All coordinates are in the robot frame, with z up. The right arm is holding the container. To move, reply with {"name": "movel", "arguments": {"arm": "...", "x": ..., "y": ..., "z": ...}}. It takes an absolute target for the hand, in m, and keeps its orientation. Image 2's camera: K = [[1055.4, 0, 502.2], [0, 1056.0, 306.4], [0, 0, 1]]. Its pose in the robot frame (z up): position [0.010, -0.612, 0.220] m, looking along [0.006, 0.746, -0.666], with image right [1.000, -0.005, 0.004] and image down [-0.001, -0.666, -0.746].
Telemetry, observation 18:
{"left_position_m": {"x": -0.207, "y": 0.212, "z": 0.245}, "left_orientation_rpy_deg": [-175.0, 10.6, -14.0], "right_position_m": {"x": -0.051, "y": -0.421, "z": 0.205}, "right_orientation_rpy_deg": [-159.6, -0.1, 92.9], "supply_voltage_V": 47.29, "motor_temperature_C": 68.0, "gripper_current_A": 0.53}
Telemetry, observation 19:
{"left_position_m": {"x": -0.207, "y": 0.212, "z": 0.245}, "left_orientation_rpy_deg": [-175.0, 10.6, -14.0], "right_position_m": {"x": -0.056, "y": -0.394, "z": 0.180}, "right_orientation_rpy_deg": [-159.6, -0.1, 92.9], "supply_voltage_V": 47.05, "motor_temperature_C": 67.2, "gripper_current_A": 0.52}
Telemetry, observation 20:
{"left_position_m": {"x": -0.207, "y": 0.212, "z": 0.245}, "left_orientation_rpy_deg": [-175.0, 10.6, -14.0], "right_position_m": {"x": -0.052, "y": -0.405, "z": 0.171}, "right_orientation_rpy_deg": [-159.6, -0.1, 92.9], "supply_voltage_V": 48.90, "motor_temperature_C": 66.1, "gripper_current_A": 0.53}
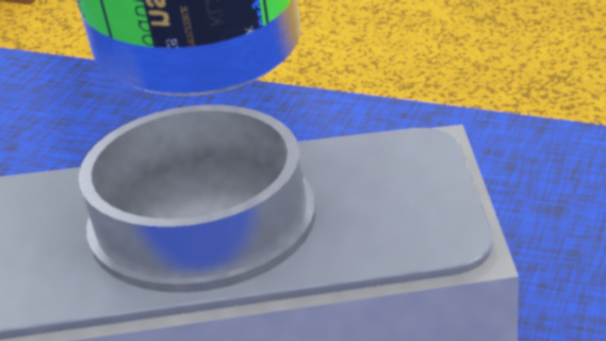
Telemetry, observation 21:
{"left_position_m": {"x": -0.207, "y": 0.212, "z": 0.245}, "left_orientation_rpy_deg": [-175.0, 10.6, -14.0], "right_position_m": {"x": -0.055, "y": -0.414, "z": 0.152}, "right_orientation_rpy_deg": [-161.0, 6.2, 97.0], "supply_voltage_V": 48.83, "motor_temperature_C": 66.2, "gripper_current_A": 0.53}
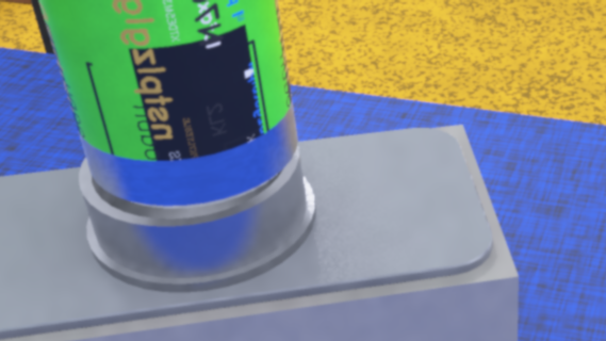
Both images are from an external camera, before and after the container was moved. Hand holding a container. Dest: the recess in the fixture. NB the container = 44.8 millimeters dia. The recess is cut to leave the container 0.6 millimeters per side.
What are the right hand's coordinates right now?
{"x": -0.055, "y": -0.414, "z": 0.152}
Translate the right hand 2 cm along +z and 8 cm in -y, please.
{"name": "movel", "arguments": {"arm": "right", "x": -0.055, "y": -0.494, "z": 0.172}}
